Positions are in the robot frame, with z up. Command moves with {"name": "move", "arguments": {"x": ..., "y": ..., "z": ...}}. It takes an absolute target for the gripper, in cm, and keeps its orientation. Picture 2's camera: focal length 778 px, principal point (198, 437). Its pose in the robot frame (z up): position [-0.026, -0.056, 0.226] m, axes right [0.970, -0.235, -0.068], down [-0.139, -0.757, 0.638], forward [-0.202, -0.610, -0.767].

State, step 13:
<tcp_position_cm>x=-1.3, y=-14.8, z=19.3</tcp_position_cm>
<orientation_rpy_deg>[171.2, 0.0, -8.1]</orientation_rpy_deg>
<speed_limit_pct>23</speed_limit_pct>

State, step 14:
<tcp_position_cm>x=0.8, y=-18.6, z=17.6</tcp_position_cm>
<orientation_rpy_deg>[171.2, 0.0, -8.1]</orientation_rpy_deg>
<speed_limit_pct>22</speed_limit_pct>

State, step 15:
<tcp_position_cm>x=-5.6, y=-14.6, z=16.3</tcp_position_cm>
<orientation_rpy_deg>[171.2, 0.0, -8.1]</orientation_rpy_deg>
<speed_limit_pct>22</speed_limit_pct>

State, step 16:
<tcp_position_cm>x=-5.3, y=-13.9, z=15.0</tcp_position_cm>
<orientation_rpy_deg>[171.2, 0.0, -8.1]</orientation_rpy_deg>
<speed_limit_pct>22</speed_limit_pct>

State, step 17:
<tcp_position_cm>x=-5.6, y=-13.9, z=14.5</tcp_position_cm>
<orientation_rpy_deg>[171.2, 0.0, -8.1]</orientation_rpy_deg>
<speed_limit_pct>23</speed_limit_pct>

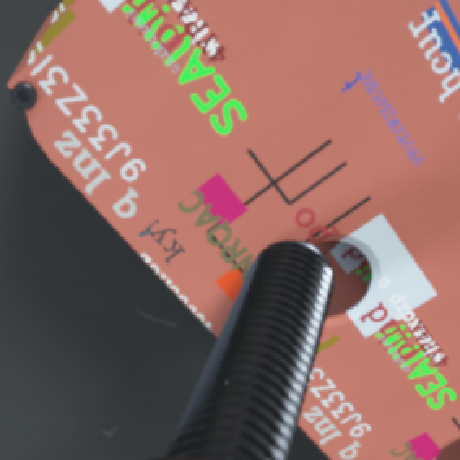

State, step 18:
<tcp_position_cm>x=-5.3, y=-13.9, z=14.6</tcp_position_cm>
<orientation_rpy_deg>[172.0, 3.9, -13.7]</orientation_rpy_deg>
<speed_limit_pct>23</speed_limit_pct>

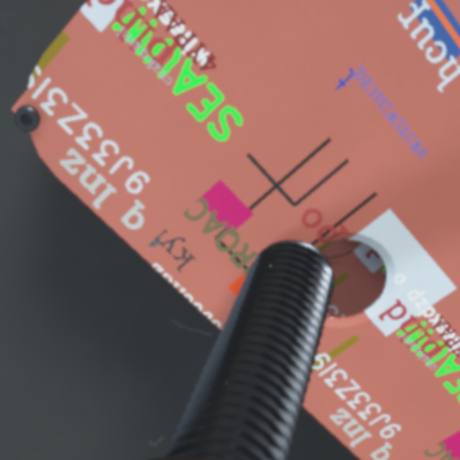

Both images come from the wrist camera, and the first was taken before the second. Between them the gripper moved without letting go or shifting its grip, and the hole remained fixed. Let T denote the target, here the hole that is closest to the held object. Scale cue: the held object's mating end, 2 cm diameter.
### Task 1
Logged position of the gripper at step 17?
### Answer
x=-5.6, y=-13.9, z=14.5
